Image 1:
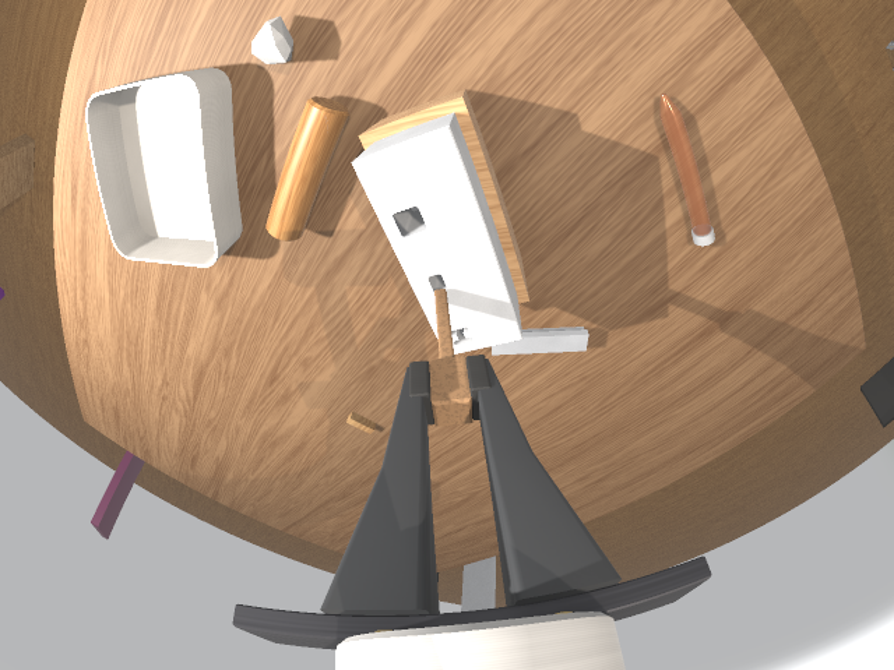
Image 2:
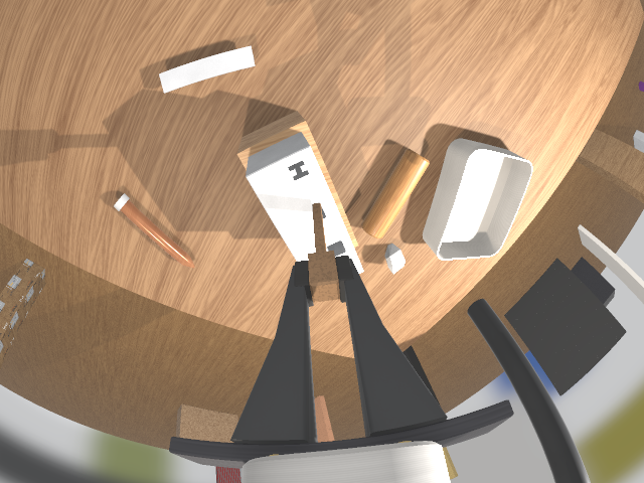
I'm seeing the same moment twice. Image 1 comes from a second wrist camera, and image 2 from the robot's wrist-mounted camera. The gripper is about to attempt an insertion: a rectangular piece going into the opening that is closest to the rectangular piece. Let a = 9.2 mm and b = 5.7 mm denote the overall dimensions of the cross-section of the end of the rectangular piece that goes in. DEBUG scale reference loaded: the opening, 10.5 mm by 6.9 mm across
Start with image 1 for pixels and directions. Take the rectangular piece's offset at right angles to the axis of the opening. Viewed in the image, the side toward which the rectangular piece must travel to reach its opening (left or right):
Left
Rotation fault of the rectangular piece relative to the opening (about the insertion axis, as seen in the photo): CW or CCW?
CW
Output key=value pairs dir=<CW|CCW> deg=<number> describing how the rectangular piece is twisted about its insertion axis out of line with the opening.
dir=CW deg=15
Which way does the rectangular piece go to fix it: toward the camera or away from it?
Toward the camera, 5 mm.
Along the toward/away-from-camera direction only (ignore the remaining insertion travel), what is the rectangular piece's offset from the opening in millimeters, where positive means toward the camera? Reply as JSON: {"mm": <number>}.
{"mm": -5}
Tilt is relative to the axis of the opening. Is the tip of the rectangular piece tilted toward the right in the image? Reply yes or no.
no
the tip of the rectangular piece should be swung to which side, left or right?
right
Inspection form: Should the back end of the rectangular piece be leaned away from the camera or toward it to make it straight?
The back end should be leaned 4° away from the camera.
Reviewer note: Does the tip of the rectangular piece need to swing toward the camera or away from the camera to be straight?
The tip needs to swing 4° toward the camera.
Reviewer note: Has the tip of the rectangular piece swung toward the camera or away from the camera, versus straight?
The tip has swung 4° away from the camera.
